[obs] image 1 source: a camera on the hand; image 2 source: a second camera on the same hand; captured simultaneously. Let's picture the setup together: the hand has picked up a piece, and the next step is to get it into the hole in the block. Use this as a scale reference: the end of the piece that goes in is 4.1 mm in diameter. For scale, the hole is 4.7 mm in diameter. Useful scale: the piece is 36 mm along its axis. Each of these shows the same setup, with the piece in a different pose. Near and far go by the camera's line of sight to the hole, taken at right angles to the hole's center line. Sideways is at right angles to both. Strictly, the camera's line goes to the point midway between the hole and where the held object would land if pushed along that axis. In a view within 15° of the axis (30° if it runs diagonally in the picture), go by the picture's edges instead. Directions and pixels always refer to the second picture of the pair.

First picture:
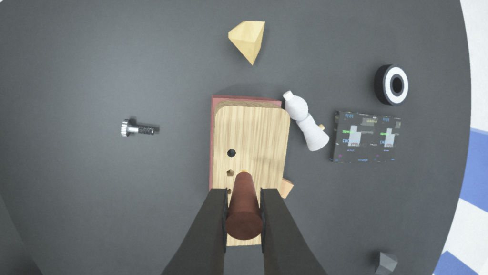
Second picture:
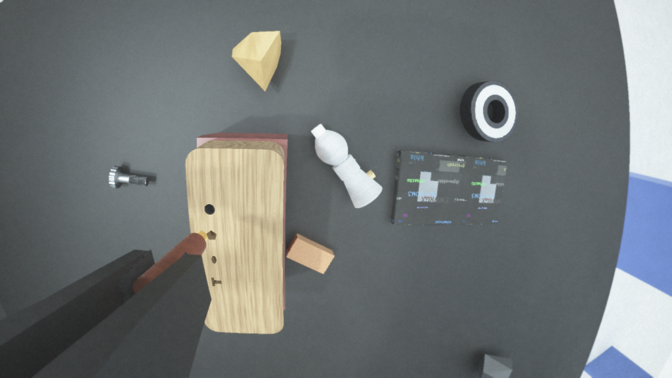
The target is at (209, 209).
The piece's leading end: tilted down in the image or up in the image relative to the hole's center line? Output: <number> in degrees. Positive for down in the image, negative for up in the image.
-1
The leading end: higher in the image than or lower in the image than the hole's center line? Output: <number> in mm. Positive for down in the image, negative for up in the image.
0
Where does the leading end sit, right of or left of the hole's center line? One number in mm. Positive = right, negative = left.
3
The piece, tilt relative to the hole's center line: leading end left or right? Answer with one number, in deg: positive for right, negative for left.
9

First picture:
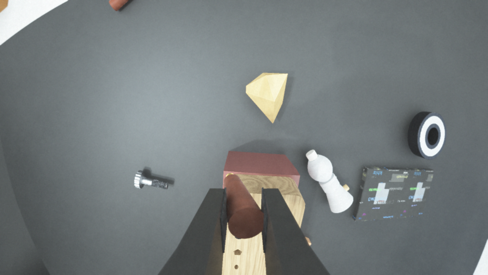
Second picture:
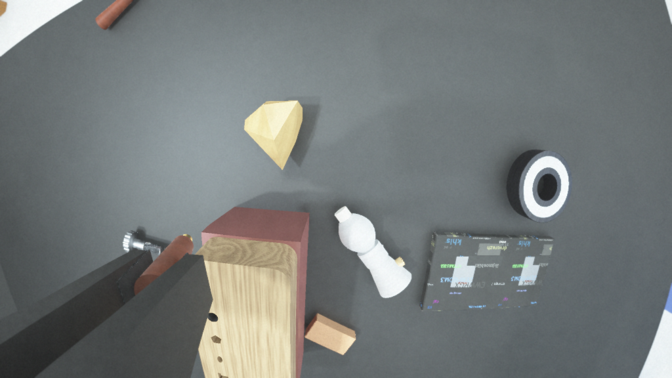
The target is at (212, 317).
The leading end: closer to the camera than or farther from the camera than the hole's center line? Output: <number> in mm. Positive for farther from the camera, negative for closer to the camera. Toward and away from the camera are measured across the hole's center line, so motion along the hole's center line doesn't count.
-24
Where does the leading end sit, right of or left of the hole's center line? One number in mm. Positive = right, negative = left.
-25
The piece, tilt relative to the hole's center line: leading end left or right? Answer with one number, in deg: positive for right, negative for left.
-9

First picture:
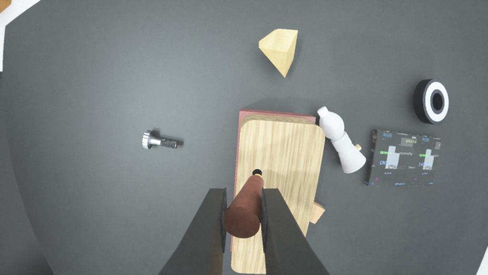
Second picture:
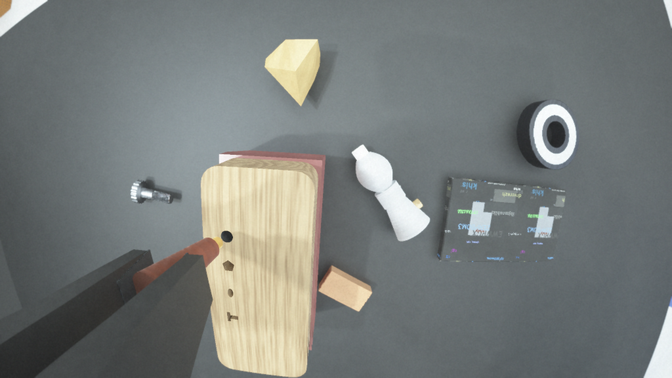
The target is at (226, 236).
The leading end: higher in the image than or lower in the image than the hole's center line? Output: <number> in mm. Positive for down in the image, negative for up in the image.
-1
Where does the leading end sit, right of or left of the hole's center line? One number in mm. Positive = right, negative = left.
0
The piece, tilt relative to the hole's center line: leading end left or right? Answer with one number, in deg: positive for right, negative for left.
11

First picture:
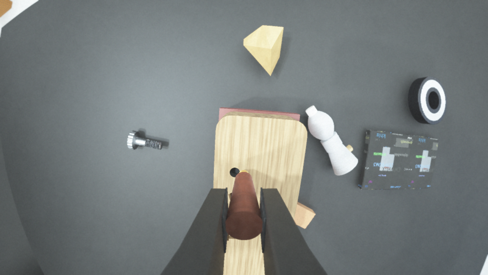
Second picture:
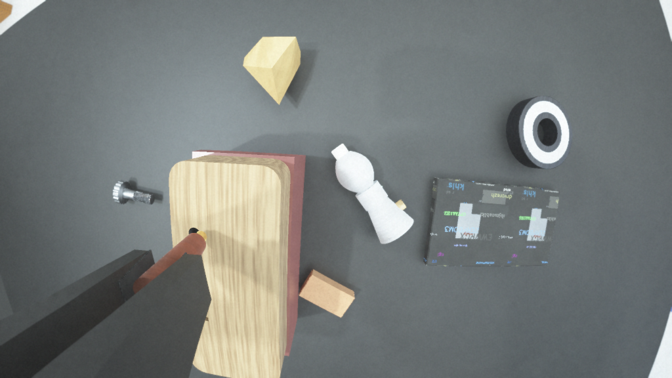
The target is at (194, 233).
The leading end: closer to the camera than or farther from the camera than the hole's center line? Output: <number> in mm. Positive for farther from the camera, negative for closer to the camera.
-3
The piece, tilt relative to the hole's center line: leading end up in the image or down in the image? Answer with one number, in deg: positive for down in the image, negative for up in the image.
-5
